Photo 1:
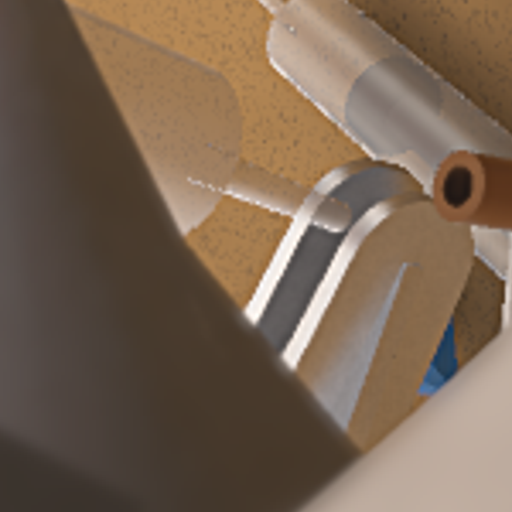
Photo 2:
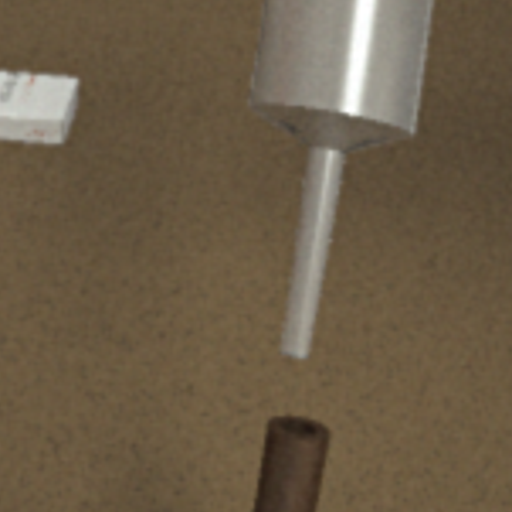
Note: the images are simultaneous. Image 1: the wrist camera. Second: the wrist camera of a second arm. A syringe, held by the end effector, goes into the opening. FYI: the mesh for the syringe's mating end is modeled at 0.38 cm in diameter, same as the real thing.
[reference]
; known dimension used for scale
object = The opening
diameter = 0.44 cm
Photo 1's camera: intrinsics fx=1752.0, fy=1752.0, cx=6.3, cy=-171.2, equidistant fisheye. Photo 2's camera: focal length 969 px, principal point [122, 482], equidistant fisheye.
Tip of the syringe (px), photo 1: [339, 217]
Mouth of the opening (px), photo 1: [458, 186]
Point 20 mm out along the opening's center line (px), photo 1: [312, 160]
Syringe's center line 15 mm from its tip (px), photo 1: [240, 178]
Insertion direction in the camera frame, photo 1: [0.85, 0.25, 0.47]
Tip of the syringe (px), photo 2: [293, 354]
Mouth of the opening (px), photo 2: [299, 428]
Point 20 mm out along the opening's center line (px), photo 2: [326, 256]
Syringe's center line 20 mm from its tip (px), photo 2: [325, 163]
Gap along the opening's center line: 10.6 mm
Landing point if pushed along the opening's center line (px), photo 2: [278, 448]
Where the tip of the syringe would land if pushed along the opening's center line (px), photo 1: [414, 228]
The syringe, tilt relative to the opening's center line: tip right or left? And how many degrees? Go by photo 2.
1° left
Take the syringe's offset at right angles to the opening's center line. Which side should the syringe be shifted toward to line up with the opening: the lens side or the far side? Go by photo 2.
the far side
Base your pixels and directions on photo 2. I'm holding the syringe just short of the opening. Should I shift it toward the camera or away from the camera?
I should shift it away from the camera.
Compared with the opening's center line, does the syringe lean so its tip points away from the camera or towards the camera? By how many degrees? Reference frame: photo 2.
11° towards
